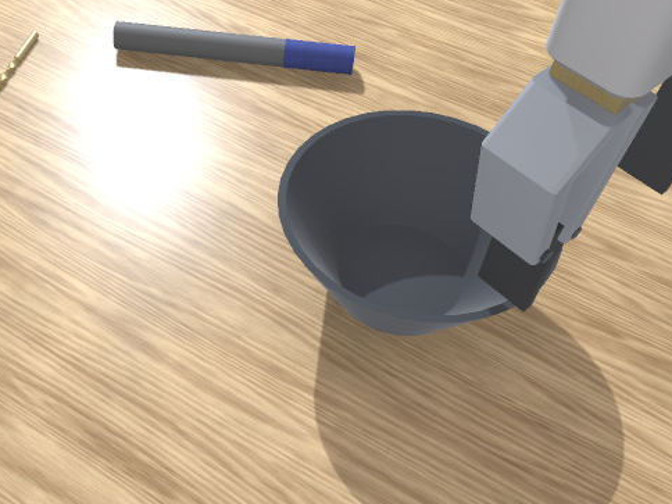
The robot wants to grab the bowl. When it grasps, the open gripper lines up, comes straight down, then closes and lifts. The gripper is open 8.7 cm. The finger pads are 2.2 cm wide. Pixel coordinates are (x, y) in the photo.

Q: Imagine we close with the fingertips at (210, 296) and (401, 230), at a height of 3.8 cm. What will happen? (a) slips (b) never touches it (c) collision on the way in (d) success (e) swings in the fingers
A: e
